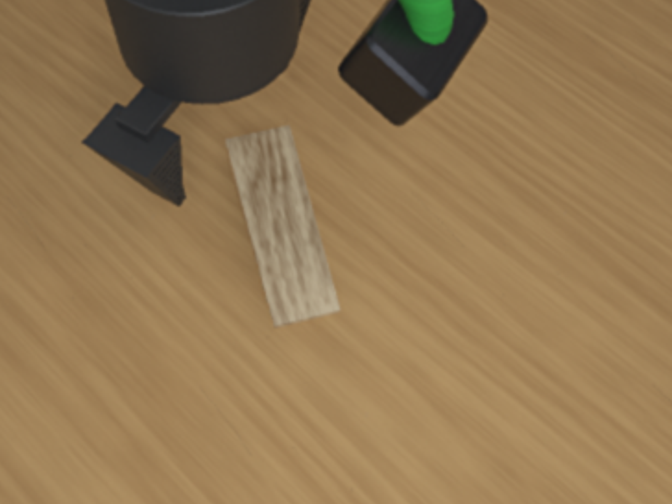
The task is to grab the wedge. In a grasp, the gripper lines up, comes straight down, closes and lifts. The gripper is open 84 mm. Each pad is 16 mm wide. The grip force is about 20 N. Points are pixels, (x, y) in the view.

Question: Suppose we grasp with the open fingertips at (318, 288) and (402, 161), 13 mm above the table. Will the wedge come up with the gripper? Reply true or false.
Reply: false
